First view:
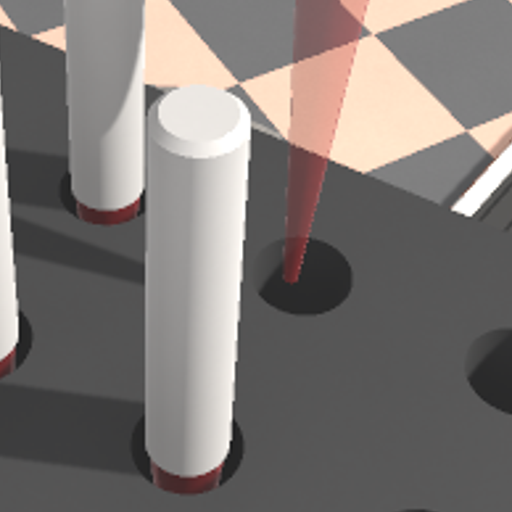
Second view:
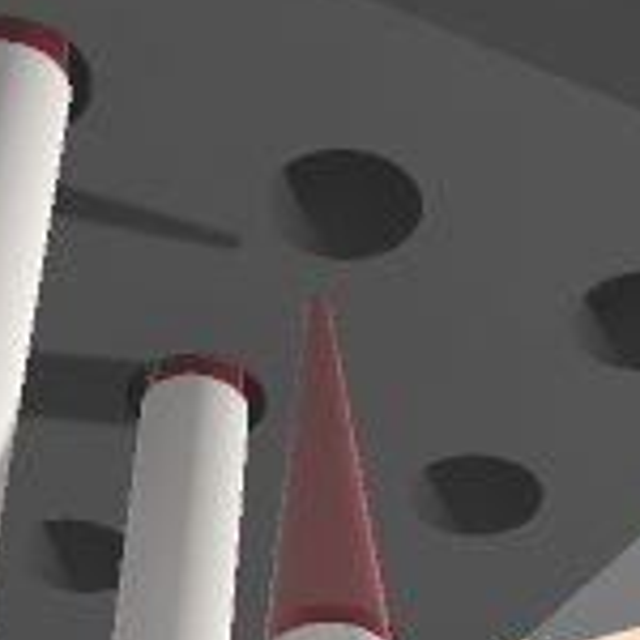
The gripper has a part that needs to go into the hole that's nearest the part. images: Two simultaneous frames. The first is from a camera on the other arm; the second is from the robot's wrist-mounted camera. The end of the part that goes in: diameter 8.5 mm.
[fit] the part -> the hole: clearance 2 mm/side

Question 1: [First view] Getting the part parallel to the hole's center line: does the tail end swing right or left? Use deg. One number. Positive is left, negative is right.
2
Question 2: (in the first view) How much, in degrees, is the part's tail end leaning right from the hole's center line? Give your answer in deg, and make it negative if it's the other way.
2
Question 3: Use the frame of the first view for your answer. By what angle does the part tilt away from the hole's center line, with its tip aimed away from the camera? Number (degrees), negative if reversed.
-14
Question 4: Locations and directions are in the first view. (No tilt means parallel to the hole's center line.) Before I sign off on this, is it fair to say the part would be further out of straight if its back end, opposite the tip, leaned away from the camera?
Yes
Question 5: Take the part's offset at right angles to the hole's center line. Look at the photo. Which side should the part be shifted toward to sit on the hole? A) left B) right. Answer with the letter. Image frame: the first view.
B
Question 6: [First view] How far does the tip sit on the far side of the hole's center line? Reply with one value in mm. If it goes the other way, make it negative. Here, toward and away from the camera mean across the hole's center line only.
-5.5
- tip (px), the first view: [290, 278]
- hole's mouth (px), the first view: [301, 275]
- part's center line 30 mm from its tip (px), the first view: [323, 54]
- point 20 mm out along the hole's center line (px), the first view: [313, 160]
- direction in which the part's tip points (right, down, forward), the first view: [-0.10, 0.90, 0.43]
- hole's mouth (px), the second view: [343, 206]
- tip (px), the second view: [317, 302]
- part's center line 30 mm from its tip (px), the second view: [324, 552]
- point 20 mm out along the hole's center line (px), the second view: [333, 404]
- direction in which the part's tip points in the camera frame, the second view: [0.02, -0.60, 0.80]
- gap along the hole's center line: 5.5 mm
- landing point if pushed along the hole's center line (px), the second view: [320, 251]
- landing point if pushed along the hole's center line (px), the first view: [287, 308]
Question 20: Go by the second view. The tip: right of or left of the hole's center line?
left
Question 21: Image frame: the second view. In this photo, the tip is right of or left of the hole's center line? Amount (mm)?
left, 1.6 mm
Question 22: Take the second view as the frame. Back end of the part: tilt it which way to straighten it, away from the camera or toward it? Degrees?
Away from the camera, 14°
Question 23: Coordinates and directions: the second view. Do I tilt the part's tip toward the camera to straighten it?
Yes.
